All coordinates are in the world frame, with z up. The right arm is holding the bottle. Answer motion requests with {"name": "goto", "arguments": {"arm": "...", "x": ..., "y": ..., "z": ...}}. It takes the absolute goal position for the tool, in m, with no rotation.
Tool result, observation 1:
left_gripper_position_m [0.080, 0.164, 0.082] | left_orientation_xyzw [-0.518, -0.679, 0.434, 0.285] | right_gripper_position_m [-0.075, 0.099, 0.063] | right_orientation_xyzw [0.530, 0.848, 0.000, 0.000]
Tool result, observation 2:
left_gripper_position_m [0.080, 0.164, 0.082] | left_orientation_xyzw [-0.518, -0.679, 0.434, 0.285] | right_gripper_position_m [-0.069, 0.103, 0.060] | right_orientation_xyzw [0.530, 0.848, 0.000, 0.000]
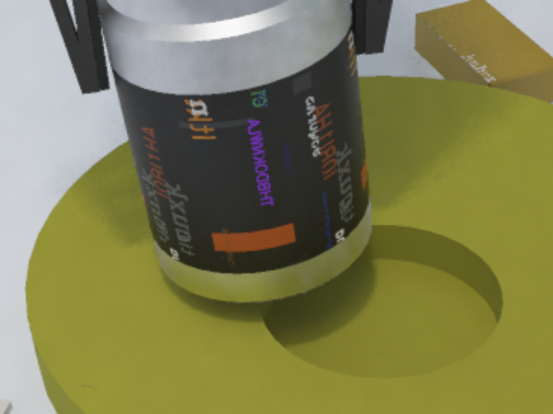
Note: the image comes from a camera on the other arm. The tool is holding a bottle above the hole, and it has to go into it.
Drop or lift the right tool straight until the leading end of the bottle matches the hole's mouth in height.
{"name": "goto", "arguments": {"arm": "right", "x": -0.069, "y": 0.103, "z": 0.055}}
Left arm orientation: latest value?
[-0.518, -0.679, 0.434, 0.285]
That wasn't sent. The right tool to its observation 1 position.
{"name": "goto", "arguments": {"arm": "right", "x": -0.075, "y": 0.099, "z": 0.063}}
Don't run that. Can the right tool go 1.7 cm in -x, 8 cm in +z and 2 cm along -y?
{"name": "goto", "arguments": {"arm": "right", "x": -0.086, "y": 0.083, "z": 0.140}}
